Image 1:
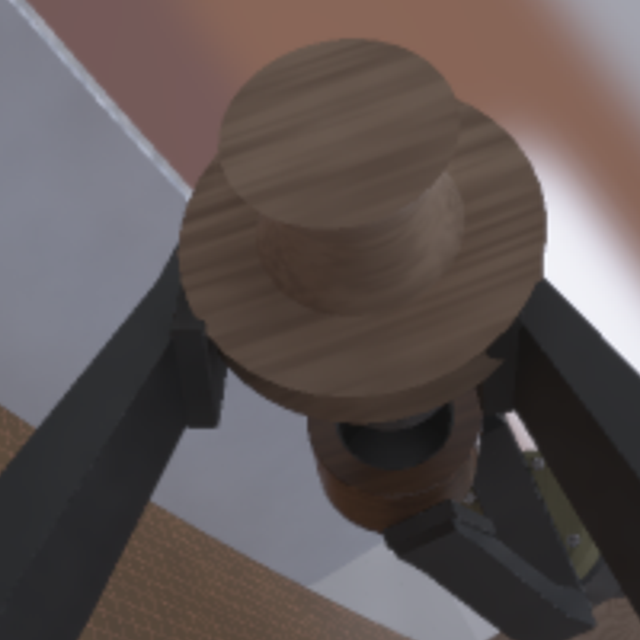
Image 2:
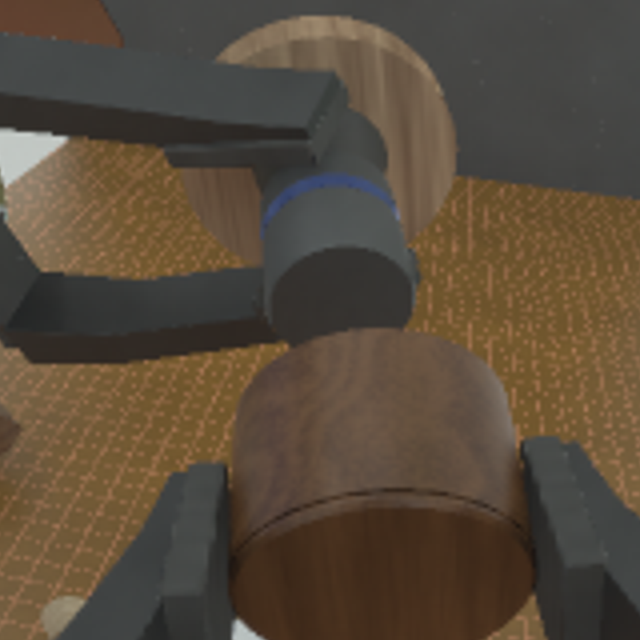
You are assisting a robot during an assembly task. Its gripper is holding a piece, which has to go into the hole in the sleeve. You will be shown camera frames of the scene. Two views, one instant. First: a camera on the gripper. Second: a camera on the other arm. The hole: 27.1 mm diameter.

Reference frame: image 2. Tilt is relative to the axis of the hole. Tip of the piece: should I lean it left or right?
Left.
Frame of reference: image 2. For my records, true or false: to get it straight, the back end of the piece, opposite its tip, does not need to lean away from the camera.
True
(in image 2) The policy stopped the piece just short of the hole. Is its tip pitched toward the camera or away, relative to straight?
Its tip is pitched toward the camera.
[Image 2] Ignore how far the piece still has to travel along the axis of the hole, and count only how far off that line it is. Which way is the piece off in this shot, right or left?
It's off to the left.
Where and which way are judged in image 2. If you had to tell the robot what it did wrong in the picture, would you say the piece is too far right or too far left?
I'd say it's too far left.
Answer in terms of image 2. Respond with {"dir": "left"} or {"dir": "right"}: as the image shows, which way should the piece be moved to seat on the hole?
{"dir": "right"}
